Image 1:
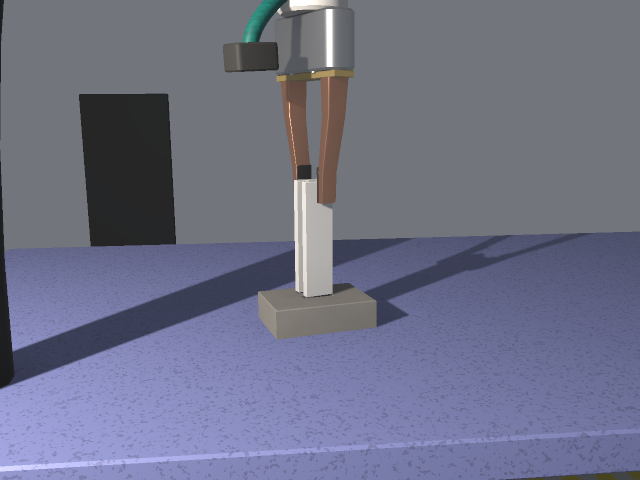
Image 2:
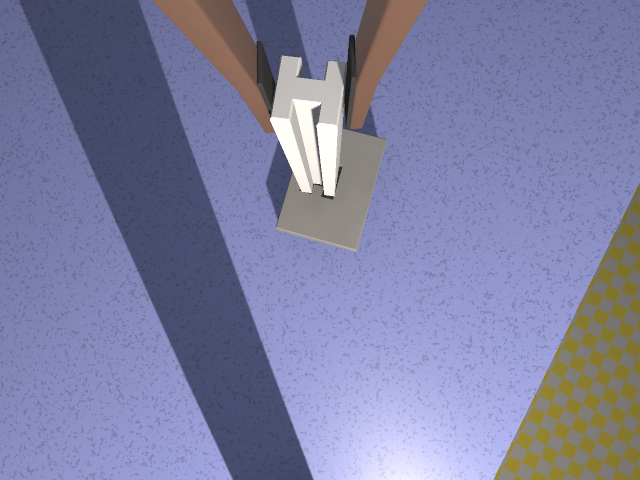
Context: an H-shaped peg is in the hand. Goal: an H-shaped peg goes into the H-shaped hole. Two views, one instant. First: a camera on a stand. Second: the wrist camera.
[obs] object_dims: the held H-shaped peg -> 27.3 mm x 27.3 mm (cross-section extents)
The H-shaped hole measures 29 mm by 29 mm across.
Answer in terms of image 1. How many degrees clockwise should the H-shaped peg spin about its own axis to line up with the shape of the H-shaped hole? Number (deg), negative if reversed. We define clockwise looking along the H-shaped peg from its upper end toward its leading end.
7
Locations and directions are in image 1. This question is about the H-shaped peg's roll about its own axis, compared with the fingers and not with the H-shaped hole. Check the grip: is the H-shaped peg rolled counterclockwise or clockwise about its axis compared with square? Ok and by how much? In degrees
Clockwise, 11 degrees
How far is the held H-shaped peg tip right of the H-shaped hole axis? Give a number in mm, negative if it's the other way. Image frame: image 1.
-0.2
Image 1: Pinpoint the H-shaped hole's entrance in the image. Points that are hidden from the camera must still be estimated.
[314, 292]
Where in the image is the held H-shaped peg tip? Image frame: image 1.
[313, 292]
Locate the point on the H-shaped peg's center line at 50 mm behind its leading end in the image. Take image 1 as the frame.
[313, 242]
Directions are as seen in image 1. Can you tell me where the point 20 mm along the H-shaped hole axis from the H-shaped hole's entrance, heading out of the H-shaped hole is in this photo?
[313, 272]
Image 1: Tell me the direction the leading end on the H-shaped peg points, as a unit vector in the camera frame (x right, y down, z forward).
[0.01, 0.98, 0.19]
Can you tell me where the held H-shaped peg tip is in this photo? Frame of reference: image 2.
[320, 178]
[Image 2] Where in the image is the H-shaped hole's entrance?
[320, 178]
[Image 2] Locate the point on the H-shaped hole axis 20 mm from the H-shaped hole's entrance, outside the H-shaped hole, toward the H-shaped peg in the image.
[319, 169]
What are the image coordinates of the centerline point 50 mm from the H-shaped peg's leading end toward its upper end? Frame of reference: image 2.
[317, 153]
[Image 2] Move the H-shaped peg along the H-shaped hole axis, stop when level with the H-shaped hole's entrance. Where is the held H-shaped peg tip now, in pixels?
[320, 178]
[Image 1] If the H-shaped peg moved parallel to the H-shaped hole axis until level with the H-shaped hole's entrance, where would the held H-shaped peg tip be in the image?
[313, 292]
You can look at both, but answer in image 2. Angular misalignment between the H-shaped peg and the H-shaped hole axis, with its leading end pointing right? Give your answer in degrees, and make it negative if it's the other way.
0
